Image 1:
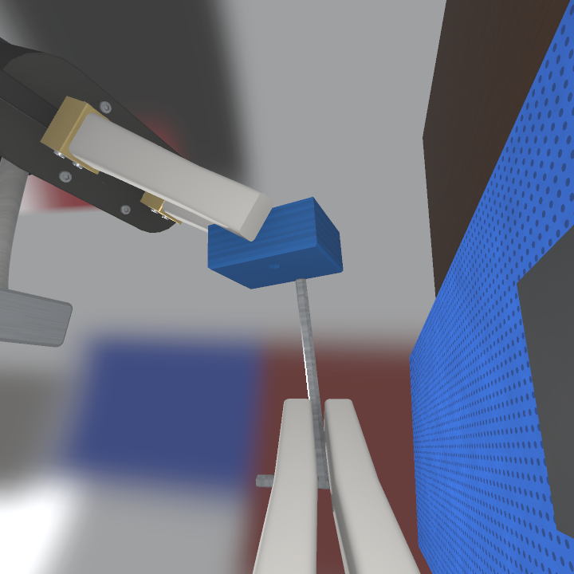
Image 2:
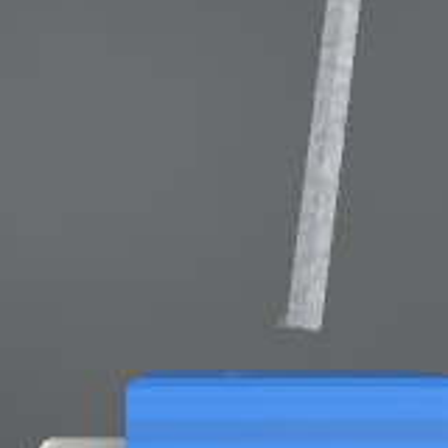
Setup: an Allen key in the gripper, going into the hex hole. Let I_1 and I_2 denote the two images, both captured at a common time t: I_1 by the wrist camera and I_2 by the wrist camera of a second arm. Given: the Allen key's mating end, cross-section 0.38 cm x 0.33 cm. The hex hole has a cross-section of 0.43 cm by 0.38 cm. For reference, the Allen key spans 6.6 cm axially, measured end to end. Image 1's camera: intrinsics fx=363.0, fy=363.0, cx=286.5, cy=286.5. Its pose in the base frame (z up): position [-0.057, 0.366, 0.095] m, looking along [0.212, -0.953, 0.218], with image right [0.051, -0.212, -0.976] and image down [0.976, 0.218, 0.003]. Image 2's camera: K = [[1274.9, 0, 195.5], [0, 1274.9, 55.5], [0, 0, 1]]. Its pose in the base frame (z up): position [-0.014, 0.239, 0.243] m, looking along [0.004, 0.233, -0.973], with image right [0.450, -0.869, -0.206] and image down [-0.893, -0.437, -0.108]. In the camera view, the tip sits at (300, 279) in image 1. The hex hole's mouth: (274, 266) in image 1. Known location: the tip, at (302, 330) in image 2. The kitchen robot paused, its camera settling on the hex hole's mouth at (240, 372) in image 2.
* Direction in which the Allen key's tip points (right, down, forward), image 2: [-0.14, 0.97, -0.22]
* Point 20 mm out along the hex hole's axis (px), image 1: (277, 325)
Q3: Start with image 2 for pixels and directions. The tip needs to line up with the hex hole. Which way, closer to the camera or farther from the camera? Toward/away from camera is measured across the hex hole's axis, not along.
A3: Closer
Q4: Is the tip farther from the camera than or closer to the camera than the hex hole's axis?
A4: Farther
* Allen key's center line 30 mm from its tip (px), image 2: (339, 33)
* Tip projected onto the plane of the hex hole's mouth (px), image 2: (303, 371)
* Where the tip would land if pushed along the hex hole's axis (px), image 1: (299, 268)
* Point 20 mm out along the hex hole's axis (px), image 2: (238, 156)
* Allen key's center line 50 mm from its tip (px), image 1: (318, 434)
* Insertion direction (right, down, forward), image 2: [0.00, 0.97, -0.22]
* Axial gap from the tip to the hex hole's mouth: 4 mm
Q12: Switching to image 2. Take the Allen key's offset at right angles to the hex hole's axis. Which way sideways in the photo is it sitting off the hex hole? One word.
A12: right
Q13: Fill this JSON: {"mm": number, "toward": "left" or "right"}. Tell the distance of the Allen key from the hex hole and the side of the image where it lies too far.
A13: {"mm": 6, "toward": "right"}
